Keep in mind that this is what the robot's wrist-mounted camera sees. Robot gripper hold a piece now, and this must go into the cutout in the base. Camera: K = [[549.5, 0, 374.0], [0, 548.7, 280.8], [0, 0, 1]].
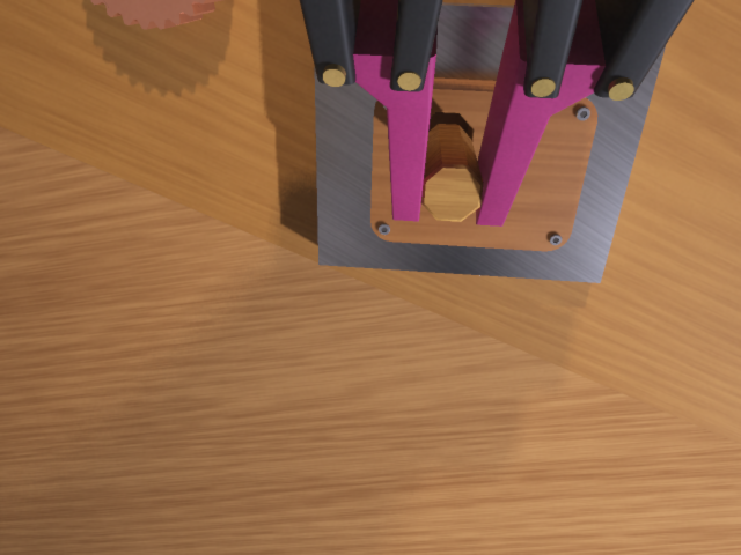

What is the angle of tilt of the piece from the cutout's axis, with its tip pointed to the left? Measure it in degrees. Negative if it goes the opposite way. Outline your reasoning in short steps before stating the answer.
Tip at (446, 147)
30 mm back along its center line: (449, 176)
If it were straight, that would be at (449, 177)
The difference has a component of 0.1 px to the left
At about 3.48 px/mm, that's 0.1 / 3.48 = 0.0 mm
Its tail end leans asin(0.0 / 30) = 0° that way
Final answer: 0
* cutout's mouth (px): (445, 139)
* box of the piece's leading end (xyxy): [424, 125, 468, 168]
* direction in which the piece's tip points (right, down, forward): [0.08, -0.50, 0.86]
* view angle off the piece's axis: 16°
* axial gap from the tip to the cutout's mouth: 7.2 mm
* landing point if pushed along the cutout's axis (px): (445, 141)
